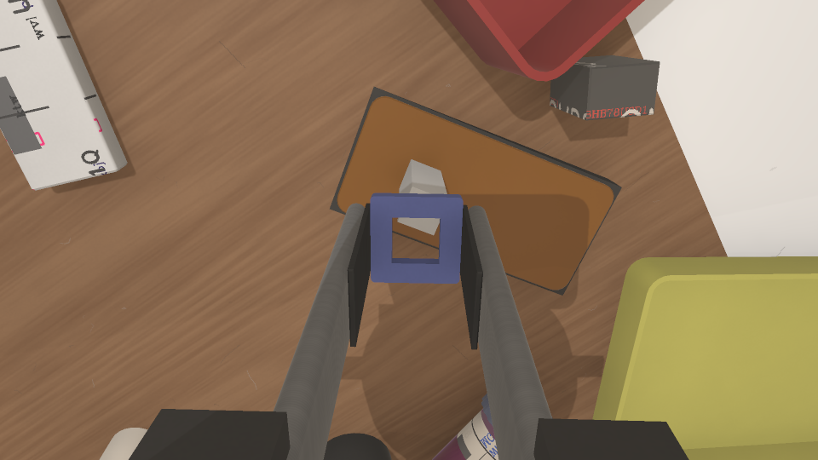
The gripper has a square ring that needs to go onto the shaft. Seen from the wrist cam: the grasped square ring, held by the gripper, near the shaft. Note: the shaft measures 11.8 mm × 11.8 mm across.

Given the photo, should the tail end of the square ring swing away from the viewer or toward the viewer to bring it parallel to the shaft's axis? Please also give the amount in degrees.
2.1° away

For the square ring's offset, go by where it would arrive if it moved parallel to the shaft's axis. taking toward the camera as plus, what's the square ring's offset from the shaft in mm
-6.1 mm

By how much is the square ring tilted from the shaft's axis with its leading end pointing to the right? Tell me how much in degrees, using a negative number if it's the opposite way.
0.6

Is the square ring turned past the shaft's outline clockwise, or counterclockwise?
counterclockwise

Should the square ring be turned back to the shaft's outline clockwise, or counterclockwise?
clockwise

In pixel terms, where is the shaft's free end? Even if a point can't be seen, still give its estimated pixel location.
(423, 211)

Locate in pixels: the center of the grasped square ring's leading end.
(415, 236)

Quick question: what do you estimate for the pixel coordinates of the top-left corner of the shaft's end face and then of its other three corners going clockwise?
(412, 186), (449, 200), (433, 235), (397, 221)

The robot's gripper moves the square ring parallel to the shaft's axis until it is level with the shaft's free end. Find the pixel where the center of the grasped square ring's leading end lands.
(415, 231)
